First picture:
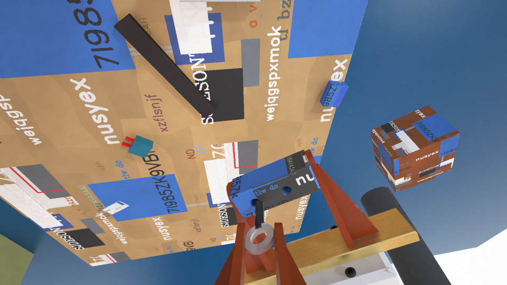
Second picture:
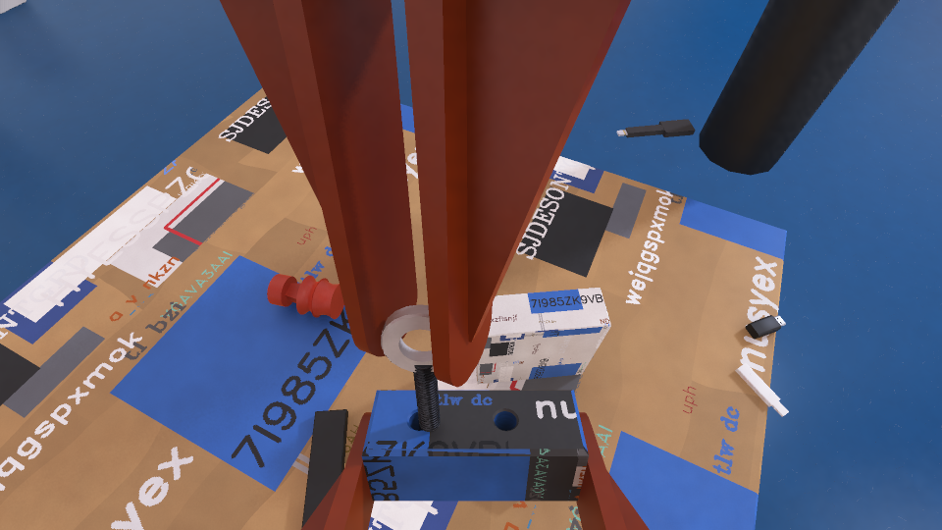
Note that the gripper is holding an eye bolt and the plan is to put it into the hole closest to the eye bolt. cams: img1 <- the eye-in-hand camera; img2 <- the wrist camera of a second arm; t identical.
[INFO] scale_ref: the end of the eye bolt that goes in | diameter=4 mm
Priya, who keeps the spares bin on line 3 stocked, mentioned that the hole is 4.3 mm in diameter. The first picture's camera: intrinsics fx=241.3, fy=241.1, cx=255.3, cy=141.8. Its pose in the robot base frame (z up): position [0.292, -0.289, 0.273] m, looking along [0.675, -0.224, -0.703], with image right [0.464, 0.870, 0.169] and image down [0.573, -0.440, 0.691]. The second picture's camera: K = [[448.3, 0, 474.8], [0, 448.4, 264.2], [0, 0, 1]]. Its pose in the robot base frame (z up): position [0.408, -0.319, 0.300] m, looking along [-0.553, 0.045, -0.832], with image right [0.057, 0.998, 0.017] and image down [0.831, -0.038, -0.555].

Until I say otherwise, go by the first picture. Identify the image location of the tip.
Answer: [259, 203]

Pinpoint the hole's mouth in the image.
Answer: [255, 202]

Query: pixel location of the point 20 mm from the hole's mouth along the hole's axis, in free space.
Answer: [254, 235]

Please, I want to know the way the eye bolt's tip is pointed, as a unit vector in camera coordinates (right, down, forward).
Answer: [0.01, -0.43, 0.90]

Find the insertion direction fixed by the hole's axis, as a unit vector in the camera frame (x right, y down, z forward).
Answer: [0.01, -0.43, 0.90]

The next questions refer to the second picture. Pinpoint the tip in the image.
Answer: [429, 423]

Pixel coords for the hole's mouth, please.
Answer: [420, 419]

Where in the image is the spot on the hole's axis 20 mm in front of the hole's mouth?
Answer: [411, 342]

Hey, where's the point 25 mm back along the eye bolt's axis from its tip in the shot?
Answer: [420, 322]

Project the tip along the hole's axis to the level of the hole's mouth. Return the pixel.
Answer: [429, 423]

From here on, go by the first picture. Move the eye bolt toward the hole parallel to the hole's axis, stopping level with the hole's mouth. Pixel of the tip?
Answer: [259, 202]

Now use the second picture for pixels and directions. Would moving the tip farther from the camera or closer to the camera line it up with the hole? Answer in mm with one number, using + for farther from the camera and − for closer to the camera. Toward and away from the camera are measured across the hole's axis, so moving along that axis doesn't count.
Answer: +1.3

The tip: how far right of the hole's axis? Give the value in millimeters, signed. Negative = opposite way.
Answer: +1.7

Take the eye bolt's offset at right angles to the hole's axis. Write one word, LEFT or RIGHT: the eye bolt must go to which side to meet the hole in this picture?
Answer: LEFT
